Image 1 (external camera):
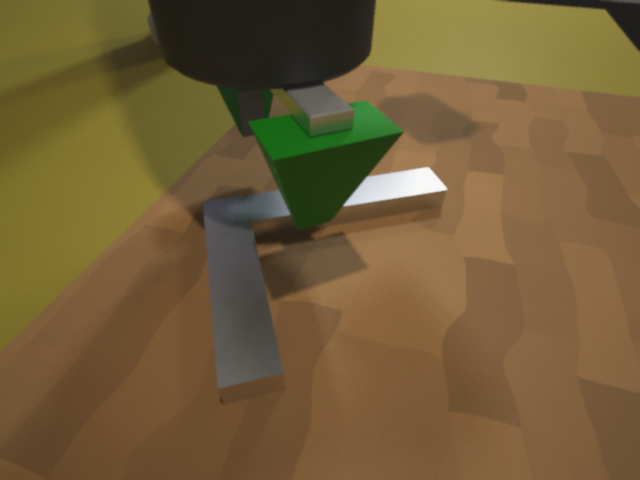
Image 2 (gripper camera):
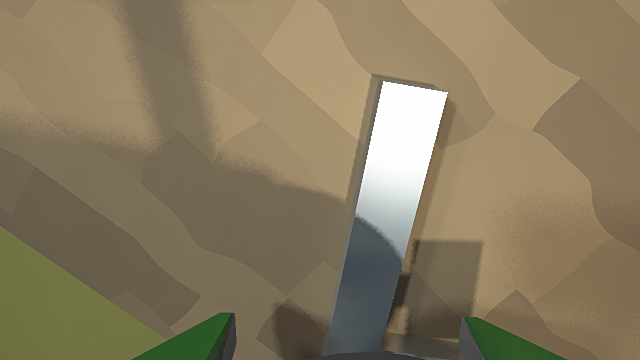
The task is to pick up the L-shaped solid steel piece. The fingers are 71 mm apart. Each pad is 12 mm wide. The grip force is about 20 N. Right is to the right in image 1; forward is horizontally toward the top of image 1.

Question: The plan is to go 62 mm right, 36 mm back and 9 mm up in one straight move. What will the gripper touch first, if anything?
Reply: Nothing
